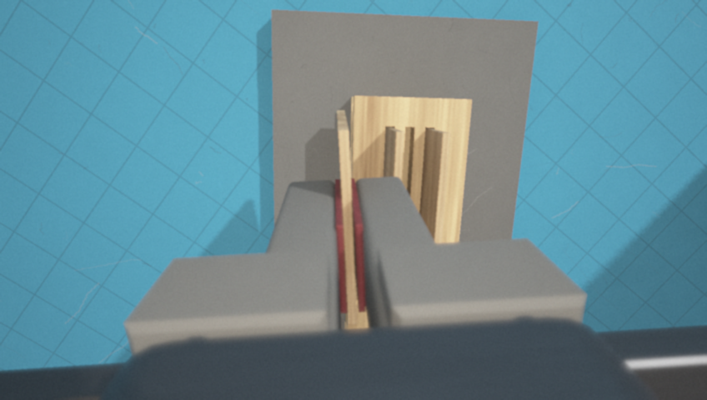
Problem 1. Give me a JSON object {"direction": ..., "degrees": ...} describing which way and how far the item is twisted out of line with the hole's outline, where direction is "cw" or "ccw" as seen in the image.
{"direction": "ccw", "degrees": 4}

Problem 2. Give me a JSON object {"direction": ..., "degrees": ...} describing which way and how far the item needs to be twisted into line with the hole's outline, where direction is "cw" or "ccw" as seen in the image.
{"direction": "cw", "degrees": 4}

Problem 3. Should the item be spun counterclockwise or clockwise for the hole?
Clockwise

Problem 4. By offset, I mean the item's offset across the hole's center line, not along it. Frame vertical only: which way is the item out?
Toward the top

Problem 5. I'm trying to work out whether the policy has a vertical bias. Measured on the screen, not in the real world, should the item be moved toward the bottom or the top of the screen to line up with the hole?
Bottom

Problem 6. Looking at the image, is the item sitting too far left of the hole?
Yes

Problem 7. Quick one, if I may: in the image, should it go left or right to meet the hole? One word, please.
right

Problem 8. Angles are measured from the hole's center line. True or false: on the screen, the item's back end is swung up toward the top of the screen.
False
